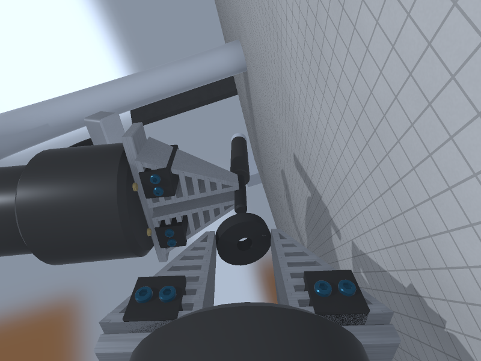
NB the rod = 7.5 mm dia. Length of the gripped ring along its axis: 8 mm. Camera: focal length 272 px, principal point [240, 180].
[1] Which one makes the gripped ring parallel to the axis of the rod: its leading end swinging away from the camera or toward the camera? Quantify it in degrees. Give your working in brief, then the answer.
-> If it were straight, the gripped ring would be seen about 42° from end-on
It's seen about 41° from end-on
Its back end leans 42 - 41 = 1° toward the camera, so its leading end points away from the camera
Answer: 1 deg toward
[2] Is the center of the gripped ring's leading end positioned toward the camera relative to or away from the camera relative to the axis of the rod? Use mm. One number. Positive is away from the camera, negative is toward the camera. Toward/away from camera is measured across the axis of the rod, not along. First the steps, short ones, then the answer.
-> Leading end at [241, 234], rod at [240, 210]
Gap along the axis ≈ 18.1 mm
Pushed straight on, it lands at [241, 213]
Its miss has a component of 3.3 px away from the camera
Scale that way ≈ 1.37 px/mm
Offset = 3.3 / 1.37 = 2.4 mm
Answer: 2.4
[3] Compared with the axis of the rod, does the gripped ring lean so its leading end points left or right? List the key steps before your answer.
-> Leading end at [241, 234]
10 mm back along its center line: [246, 247]
If it were straight, that would be at [242, 248]
The difference has a component of 4.0 px right
At about 2.0 px/mm, that's 4.0 / 2.0 = 2.0 mm
Its back end leans asin(2.0 / 10) = 12° that way, so its leading end points left
Answer: left
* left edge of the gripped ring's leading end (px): [215, 239]
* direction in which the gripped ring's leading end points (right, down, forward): [-0.21, -0.46, 0.86]
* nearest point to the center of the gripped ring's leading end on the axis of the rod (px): [241, 231]
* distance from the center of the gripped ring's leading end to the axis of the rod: 2.4 mm
